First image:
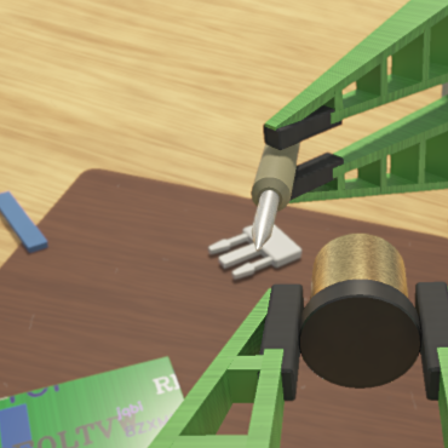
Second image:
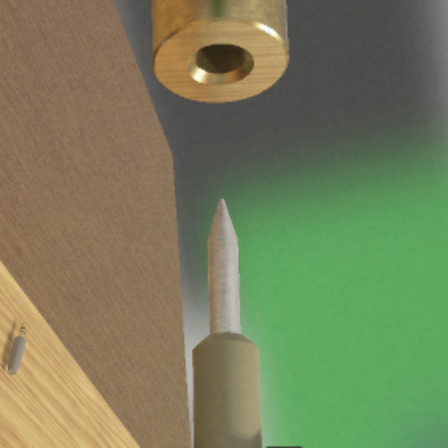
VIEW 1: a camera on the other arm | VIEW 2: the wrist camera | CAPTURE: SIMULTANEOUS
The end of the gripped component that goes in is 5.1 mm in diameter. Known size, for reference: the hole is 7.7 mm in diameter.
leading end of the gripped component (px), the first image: x=257, y=249
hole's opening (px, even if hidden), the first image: x=358, y=271
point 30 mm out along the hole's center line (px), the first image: x=357, y=205
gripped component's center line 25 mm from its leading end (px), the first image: x=269, y=198
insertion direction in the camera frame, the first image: [-0.03, 0.52, -0.85]
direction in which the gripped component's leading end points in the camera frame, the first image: [-0.03, 0.52, -0.85]
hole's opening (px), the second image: x=220, y=65
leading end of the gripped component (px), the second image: x=221, y=199
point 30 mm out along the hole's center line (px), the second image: x=224, y=253
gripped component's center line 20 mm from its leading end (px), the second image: x=224, y=309
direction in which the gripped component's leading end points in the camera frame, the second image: [-0.01, -0.96, 0.26]
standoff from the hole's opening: 10 mm
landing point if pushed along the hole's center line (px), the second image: x=220, y=147
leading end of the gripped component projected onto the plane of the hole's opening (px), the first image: x=251, y=274
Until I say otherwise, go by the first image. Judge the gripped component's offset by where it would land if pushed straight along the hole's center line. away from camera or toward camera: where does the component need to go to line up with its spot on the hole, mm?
toward camera, 4 mm
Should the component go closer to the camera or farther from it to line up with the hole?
Closer
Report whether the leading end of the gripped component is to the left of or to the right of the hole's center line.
left
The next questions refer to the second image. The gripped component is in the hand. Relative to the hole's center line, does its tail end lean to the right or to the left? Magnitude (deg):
0.1 degrees right
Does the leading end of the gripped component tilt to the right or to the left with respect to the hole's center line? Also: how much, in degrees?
0.1 degrees left
